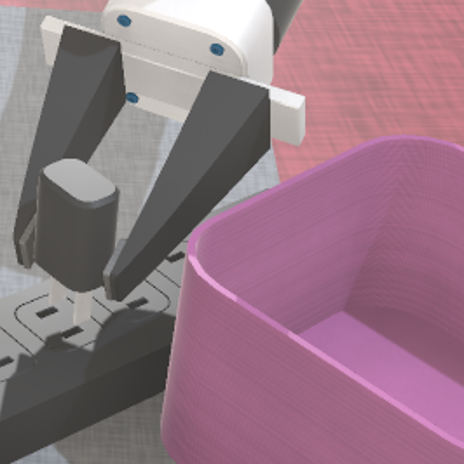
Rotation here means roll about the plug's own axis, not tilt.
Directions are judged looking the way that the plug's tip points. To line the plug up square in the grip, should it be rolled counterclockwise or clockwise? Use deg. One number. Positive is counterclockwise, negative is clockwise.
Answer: 25
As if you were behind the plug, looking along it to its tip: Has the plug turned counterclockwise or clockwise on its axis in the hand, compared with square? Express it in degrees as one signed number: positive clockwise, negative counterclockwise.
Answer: 25
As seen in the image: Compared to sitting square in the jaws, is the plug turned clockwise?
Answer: Yes
